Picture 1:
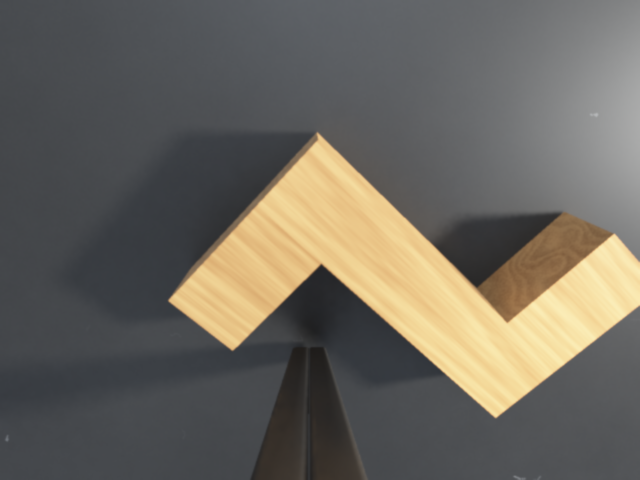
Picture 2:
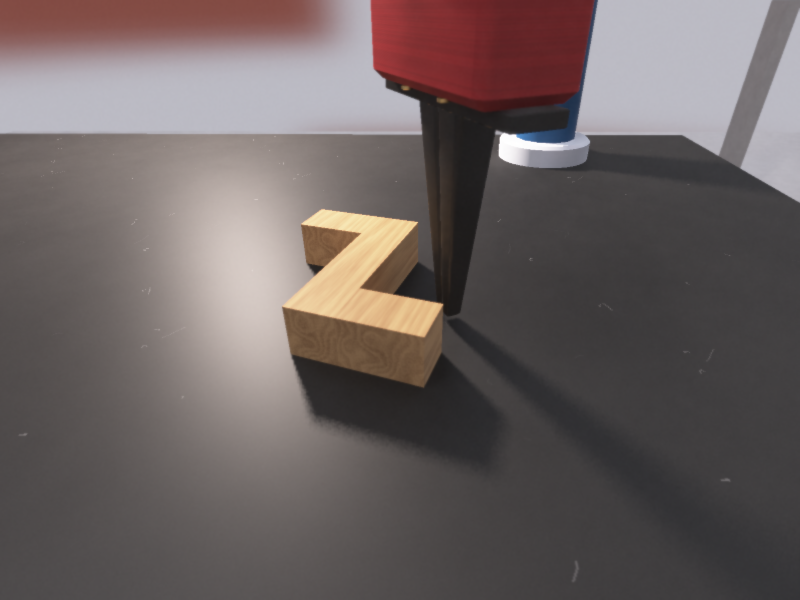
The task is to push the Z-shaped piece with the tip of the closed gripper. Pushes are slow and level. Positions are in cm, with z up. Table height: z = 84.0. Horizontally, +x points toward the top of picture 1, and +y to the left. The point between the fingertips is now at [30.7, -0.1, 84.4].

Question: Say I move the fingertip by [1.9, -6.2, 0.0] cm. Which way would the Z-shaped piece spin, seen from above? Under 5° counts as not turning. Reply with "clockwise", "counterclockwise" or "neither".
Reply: counterclockwise

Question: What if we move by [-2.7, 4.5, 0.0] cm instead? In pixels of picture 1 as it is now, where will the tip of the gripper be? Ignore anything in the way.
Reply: [195, 414]
